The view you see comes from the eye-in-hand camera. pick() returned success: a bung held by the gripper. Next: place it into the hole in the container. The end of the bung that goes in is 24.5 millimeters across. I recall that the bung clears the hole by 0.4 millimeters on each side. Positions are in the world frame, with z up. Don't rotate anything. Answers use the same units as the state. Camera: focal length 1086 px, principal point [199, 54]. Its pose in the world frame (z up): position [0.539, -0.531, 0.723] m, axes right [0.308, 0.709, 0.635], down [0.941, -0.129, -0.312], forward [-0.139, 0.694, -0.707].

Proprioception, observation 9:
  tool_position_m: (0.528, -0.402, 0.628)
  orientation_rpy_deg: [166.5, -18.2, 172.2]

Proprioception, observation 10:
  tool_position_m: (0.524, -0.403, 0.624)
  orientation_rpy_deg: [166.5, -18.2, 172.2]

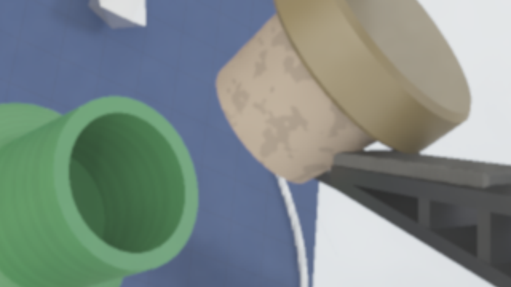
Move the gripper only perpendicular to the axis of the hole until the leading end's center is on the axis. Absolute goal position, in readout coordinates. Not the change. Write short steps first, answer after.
Now at (0.524, -0.403, 0.624)
Move by (0.001, -0.002, 0.000)
x: 0.524 + 0.001 = 0.525
y: -0.403 - 0.002 = -0.405
z: 0.624 + 0.000 = 0.624
Answer: (0.525, -0.405, 0.624)
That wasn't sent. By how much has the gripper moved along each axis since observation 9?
(-0.004, -0.001, -0.004)
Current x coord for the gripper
0.524 m
